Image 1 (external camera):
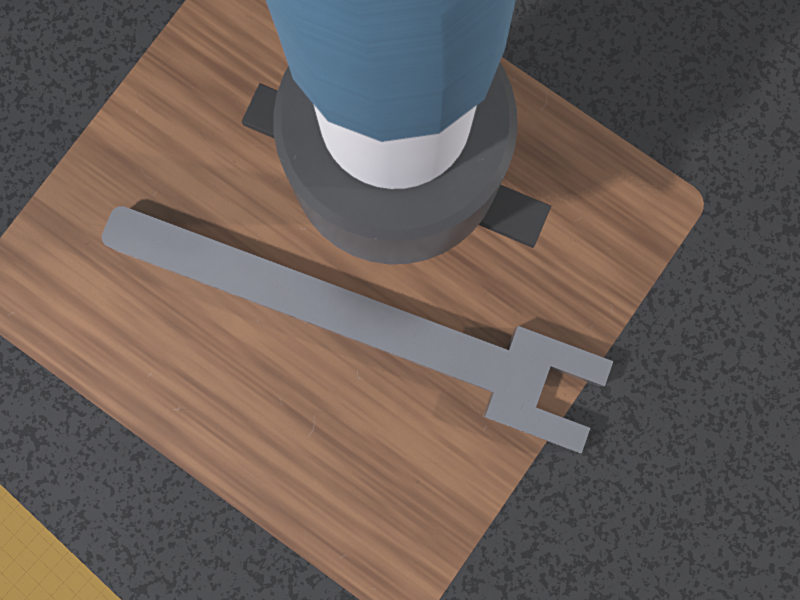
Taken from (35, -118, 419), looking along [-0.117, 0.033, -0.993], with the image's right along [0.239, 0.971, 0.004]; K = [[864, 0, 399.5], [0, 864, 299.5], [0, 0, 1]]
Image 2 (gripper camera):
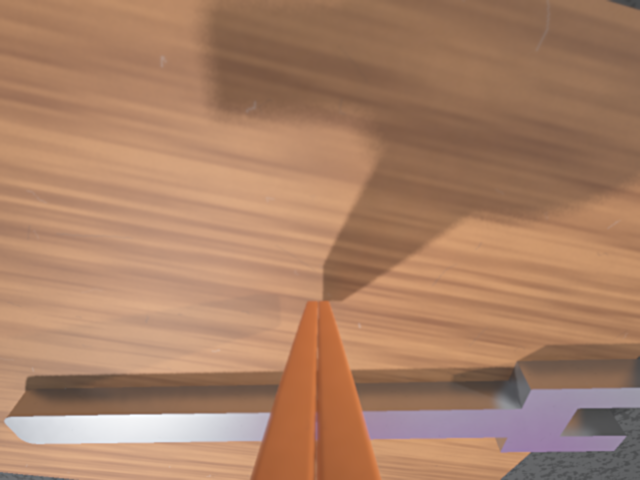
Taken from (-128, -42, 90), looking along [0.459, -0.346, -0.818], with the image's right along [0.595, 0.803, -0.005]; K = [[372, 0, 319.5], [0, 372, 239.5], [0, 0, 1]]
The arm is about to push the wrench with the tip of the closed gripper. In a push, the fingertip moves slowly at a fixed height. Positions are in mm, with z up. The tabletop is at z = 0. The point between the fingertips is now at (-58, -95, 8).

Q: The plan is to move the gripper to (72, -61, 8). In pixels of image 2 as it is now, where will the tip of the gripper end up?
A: (553, 449)

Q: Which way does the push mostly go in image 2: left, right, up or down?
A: right

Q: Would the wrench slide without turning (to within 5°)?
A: No

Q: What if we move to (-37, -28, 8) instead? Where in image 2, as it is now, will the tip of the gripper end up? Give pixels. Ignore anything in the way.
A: (557, 260)

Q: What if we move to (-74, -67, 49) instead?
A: (390, 373)

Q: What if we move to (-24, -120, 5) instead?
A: (321, 385)
